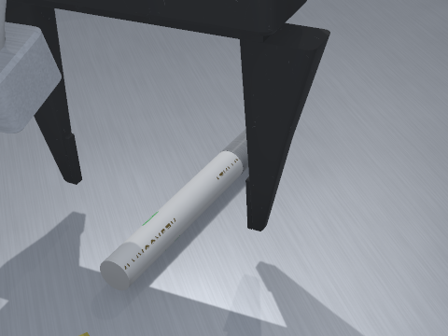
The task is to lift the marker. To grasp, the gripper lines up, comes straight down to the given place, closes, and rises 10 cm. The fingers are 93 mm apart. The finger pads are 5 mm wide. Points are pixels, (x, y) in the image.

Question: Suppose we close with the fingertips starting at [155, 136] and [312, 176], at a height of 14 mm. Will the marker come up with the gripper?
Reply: No
